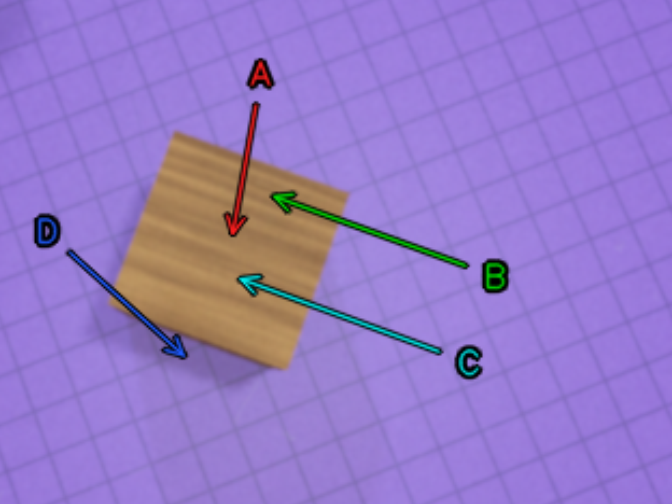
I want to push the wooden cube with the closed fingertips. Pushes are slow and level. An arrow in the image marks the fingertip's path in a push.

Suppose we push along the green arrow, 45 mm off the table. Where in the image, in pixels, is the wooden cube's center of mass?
[227, 260]

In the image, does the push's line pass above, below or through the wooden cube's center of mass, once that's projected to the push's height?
Above it

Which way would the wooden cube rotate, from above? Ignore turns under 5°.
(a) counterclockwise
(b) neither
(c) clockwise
a
